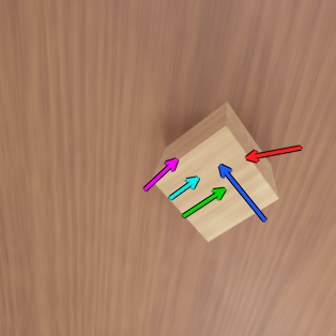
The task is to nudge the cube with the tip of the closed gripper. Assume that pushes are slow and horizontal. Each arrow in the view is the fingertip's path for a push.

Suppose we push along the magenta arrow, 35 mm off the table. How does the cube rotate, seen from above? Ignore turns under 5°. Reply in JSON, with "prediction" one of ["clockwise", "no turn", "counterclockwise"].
{"prediction": "clockwise"}
